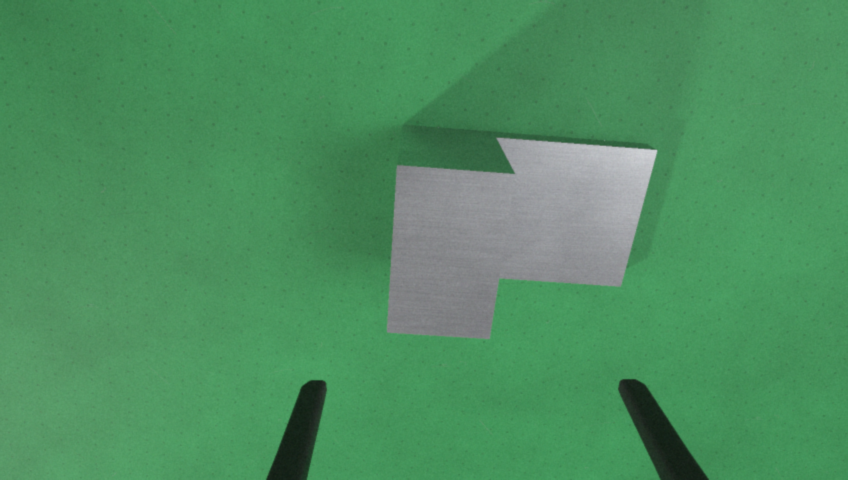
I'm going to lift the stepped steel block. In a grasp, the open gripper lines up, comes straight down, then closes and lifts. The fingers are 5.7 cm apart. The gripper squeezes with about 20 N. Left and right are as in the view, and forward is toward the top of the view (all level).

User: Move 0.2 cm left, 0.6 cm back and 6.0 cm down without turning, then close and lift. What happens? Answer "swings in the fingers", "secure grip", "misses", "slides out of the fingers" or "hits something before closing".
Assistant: misses

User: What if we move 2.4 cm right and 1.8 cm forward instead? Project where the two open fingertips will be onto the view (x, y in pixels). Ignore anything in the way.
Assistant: [452, 309] and [765, 308]

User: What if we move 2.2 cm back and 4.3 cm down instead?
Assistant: [356, 347] and [556, 347]

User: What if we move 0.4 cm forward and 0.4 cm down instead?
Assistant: [328, 354] and [614, 353]

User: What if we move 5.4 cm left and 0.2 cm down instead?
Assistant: [56, 379] and [344, 378]
